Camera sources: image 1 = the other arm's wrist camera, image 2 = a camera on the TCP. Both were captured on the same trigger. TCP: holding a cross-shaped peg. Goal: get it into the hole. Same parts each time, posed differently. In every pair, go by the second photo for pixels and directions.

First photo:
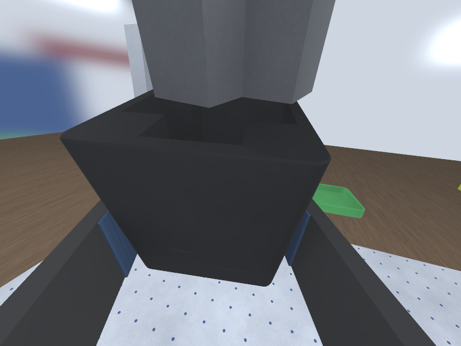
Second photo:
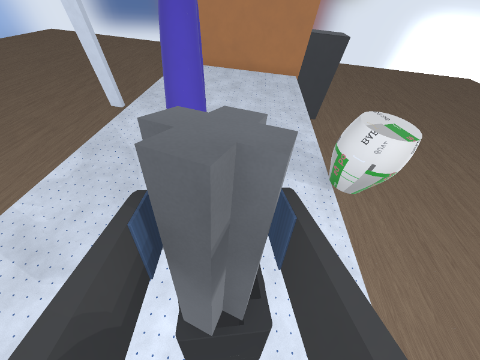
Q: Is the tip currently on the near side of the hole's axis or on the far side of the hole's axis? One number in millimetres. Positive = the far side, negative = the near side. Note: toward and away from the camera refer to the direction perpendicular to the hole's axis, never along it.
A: -4

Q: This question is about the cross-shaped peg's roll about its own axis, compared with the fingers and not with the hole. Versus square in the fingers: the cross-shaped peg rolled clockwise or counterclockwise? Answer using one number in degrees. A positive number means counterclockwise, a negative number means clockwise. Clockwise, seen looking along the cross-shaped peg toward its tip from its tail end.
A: -27

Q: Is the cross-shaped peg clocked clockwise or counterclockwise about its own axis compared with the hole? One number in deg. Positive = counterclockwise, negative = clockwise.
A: -27
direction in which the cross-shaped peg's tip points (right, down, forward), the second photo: [-0.09, 0.81, 0.58]

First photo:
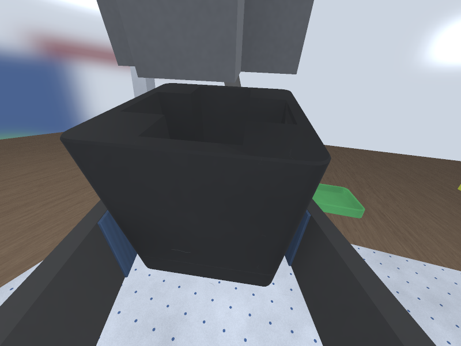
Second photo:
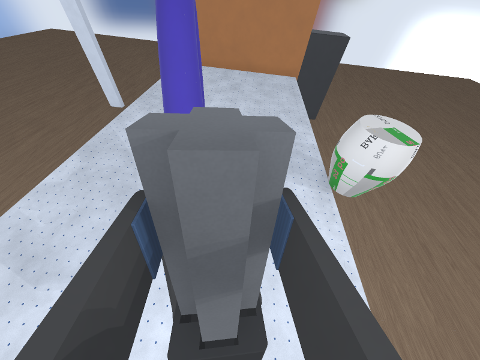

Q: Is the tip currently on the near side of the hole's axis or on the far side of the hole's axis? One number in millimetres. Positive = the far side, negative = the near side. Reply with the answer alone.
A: -1

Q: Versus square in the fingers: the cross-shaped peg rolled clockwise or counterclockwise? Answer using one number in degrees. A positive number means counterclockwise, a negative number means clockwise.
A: 0

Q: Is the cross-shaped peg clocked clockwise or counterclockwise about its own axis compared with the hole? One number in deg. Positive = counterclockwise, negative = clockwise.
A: 0
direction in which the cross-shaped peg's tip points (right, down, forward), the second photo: [-0.05, 0.84, 0.54]

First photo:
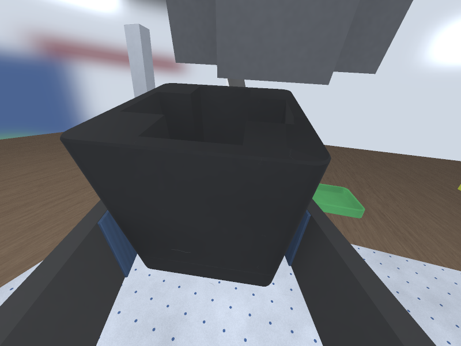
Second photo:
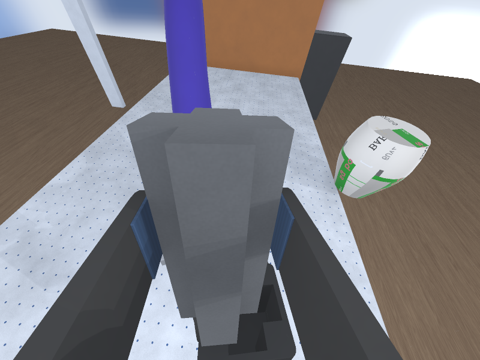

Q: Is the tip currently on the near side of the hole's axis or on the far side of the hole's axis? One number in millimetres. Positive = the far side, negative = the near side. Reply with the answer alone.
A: -2

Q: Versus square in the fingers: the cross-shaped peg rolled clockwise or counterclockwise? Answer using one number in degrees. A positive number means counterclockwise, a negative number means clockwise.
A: -1

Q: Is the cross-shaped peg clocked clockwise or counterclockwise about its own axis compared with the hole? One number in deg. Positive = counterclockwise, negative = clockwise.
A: -1
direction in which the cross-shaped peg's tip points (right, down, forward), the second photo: [-0.05, 0.86, 0.51]

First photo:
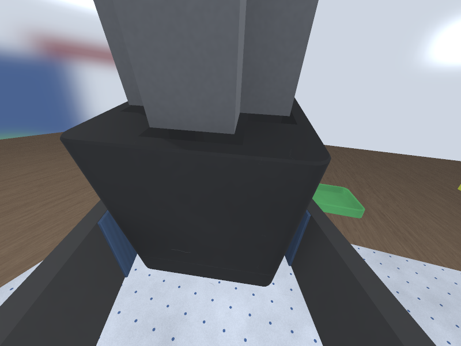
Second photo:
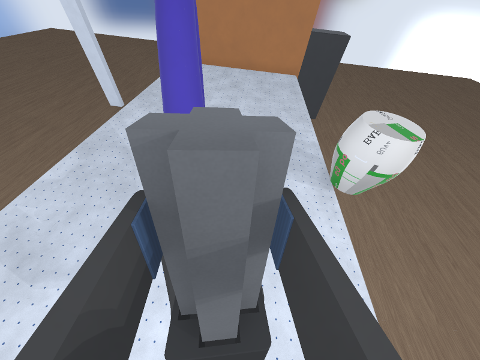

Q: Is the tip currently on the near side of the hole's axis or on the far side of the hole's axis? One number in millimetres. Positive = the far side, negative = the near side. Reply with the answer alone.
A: 0

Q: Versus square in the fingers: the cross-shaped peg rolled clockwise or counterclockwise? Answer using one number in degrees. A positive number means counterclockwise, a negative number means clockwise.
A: 0

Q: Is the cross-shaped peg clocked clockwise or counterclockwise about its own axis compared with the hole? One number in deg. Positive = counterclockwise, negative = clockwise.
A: 0
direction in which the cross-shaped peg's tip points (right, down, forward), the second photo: [-0.05, 0.84, 0.54]
